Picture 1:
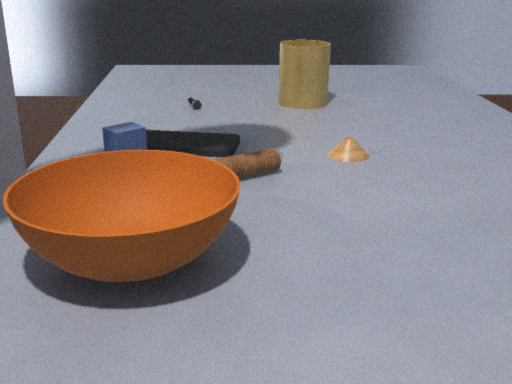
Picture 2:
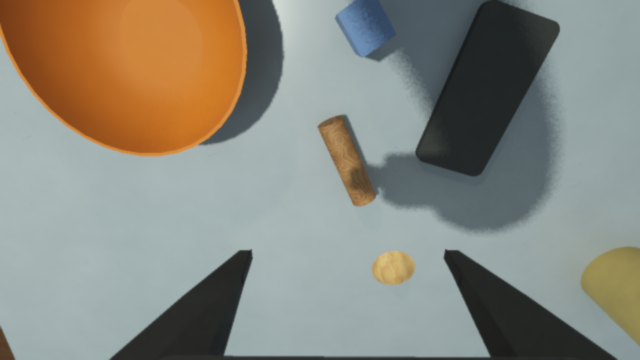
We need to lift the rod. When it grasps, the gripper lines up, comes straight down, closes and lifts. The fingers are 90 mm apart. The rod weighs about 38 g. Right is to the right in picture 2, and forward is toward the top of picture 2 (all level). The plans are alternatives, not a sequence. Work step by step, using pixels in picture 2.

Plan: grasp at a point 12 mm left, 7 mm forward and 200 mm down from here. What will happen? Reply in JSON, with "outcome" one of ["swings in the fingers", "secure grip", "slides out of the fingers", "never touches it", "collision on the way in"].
Open fingertips: (280, 127) and (367, 127)
Their height above the table: 17 mm
Way in: clear.
The fingers overlap it by 11 mm from their tips.
They meet a corner or a slope.
That's too steep for friction to hold.
Answer: {"outcome": "slides out of the fingers"}

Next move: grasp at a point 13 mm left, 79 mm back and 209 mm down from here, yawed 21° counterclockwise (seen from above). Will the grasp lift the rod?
Open fingertips: (287, 210) and (359, 184)
Their height above the table: 9 mm
Way in: a finger hits the rod at (362, 194).
Answer: No.

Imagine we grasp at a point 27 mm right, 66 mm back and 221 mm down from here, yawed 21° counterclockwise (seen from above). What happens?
Open fingertips: (321, 196) and (392, 170)
Their height above the table: -4 mm
Way in: a finger hits the table at (394, 173).
Answer: A finger hits the table on the way in.
